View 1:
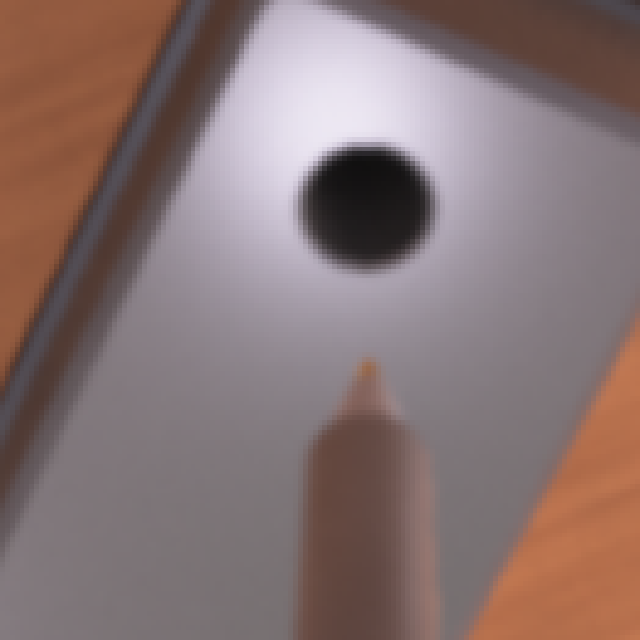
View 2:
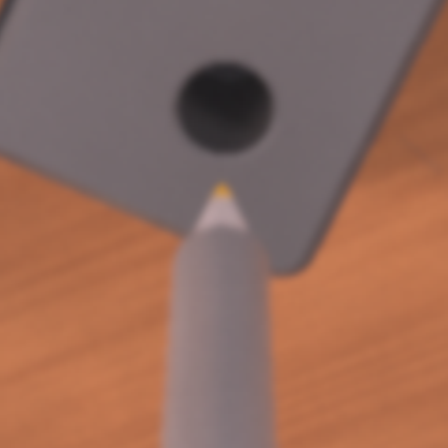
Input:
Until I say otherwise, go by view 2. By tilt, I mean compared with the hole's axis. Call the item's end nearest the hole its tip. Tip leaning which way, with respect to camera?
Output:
Toward the camera.

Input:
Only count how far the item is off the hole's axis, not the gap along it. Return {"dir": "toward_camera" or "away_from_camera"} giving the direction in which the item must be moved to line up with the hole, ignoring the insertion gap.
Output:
{"dir": "away_from_camera"}

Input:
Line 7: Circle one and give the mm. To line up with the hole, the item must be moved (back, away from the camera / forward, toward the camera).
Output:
Back, away from the camera, 1 mm
